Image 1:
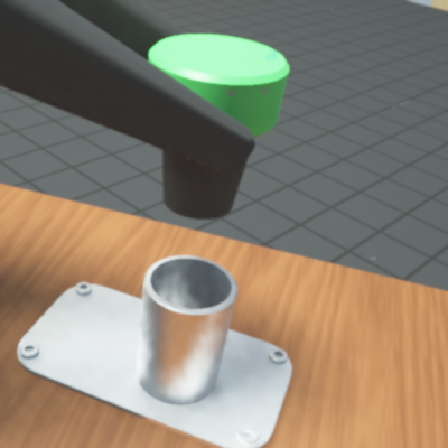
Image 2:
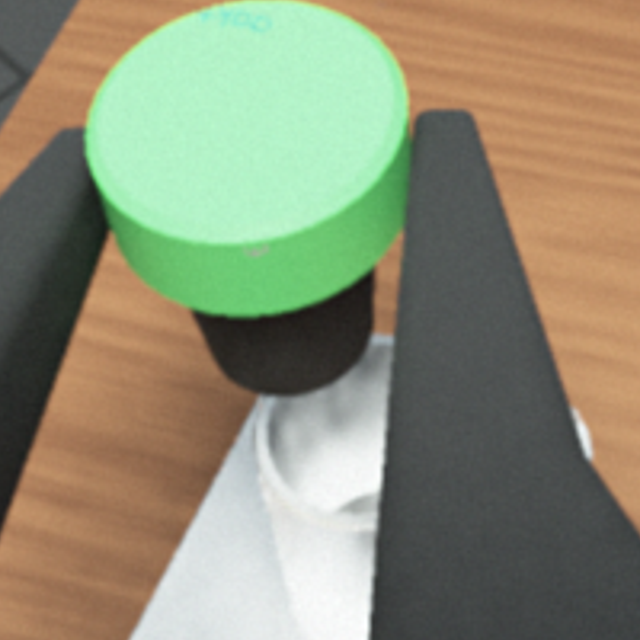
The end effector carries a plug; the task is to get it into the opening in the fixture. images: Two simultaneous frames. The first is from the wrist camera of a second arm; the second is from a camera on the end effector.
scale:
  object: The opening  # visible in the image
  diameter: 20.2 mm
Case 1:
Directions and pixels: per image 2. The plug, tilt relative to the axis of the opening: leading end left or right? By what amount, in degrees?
0°
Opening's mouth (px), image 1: [190, 282]
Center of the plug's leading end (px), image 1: [197, 200]
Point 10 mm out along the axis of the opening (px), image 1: [196, 248]
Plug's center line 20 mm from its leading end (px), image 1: [210, 114]
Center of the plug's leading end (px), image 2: [291, 324]
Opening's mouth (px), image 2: [363, 425]
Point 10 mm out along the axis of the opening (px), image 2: [354, 371]
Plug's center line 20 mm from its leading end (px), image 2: [264, 194]
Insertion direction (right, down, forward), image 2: [0.05, 0.72, 0.69]
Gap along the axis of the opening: 19.7 mm
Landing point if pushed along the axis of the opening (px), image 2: [314, 434]
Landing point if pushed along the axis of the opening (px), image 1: [187, 269]
